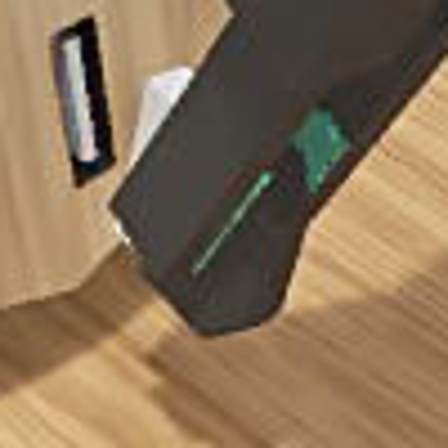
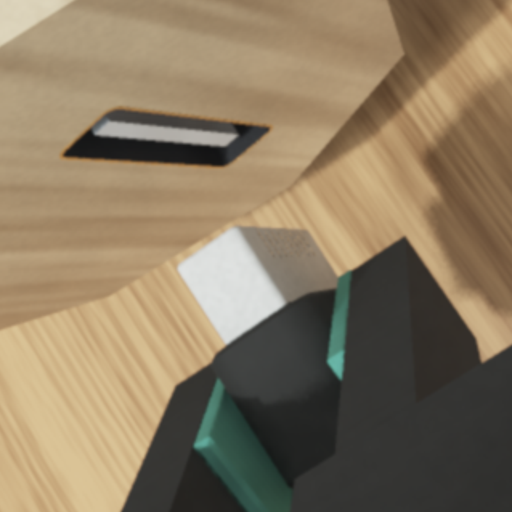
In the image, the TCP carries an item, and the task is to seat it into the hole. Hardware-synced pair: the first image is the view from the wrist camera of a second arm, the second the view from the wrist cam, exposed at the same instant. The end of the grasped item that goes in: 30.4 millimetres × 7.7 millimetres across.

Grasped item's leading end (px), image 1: [149, 149]
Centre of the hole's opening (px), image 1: [84, 104]
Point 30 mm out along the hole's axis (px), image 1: [206, 201]
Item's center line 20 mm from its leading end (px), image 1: [232, 229]
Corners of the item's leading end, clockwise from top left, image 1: [147, 77], [187, 63], [150, 216], [112, 231]
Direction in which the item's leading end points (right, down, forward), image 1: [-0.63, -0.65, 0.42]
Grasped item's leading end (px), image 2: [248, 245]
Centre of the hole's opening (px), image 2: [175, 140]
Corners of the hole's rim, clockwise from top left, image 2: [57, 156], [111, 107], [274, 127], [226, 167]
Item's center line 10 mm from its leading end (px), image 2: [297, 321]
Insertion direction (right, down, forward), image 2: [-0.50, -0.85, 0.17]
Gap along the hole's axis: 14.9 mm
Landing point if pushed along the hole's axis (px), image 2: [184, 135]
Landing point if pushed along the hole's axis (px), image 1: [89, 102]

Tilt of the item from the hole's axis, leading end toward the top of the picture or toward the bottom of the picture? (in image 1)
Up

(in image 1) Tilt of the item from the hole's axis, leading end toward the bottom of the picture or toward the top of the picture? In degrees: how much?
5° up

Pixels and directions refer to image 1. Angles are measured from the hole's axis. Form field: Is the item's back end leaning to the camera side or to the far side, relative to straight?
The back end leans 6° to the far side.

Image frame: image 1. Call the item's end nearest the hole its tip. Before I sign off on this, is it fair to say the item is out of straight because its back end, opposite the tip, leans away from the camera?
Yes

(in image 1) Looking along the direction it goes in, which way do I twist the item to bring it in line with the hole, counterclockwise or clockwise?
Twist it 14° counterclockwise.

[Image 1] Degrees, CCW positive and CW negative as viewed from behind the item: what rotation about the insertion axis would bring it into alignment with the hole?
14°

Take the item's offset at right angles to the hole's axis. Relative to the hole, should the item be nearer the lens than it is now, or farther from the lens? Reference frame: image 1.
Nearer
